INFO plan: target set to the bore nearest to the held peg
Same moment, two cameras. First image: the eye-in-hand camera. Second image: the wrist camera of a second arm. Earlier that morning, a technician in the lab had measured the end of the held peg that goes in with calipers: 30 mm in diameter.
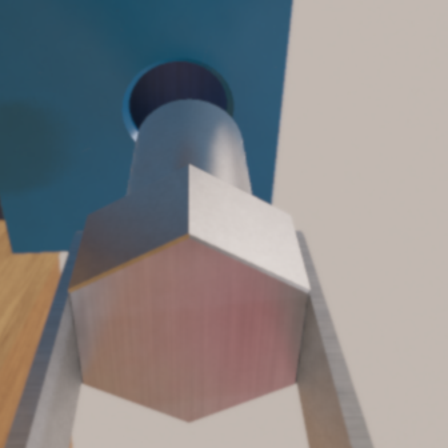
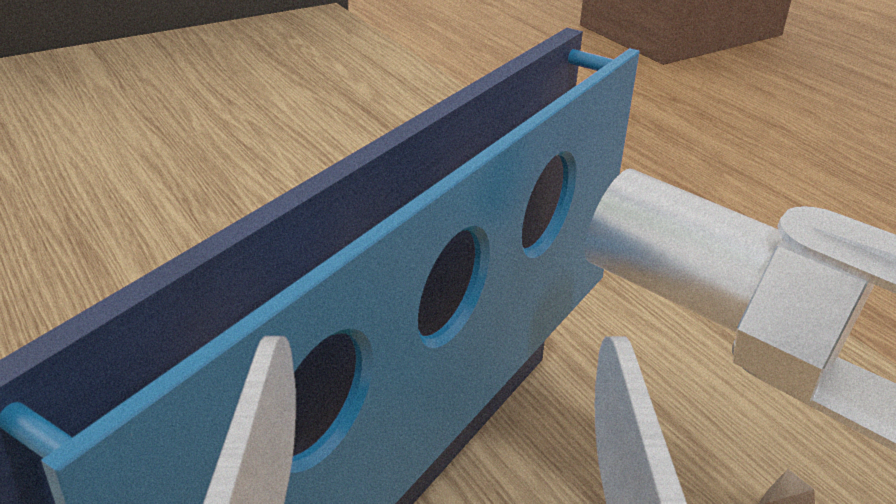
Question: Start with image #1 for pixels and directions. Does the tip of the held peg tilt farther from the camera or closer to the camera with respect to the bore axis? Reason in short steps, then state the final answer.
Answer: Tip at [189, 149]
50 mm back along its center line: [189, 265]
If it were straight, that would be at [204, 274]
The difference has a component of 10.7 px closer to the camera
At about 3.56 px/mm, that's 10.7 / 3.56 = 3.0 mm
Its rear end leans asin(3.0 / 50) = 3° that way, so its tip points farther from the camera
So: farther

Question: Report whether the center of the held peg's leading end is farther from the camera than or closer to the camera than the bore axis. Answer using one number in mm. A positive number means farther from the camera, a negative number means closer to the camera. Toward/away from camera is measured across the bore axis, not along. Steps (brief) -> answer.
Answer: Image #1: tip at [189, 149], bore at [178, 110]
Image #2: tip at [611, 216], bore at [550, 205]
Let g be the gap along the axis, d the offset away from image #1's camera, and s the offset to the right in image #1
s ≈ 1.8 mm
In image #1 it looks 11.0 mm out along the axis: 0.46 g + 0.89 d - 0.01 s = 11.0
In image #2 it looks 18.0 mm out along the axis: 0.93 g + 0.28 d - 0.23 s = 18.0
Solving: g = 19.0 mm, d = 2.5 mm
So: 2.5

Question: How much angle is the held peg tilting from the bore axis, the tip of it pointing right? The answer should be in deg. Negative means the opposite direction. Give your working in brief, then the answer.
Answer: Tip at [189, 149]
50 mm back along its center line: [189, 265]
If it were straight, that would be at [204, 274]
The difference has a component of 14.5 px left
At about 4.86 px/mm, that's 14.5 / 4.86 = 3.0 mm
Its rear end leans asin(3.0 / 50) = 3° that way, so its tip points right
So: 3

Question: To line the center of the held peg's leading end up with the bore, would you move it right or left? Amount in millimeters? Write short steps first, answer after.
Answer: Tip at [189, 149], bore at [178, 110]
Gap along the axis ≈ 19.0 mm
Pushed straight in, it lands at [185, 117]
Its miss has a component of 5.8 px right
Scale that way ≈ 3.26 px/mm
Offset = 5.8 / 3.26 = 1.8 mm
So: left, 1.8 mm
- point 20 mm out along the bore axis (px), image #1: [182, 144]
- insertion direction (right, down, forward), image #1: [-0.07, -0.56, 0.83]
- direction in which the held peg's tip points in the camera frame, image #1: [0.00, -0.51, 0.86]
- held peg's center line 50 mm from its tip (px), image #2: [775, 289]
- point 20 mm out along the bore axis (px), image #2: [610, 226]
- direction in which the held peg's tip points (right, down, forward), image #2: [-0.79, -0.41, 0.45]
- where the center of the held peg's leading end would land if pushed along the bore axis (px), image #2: [554, 196]
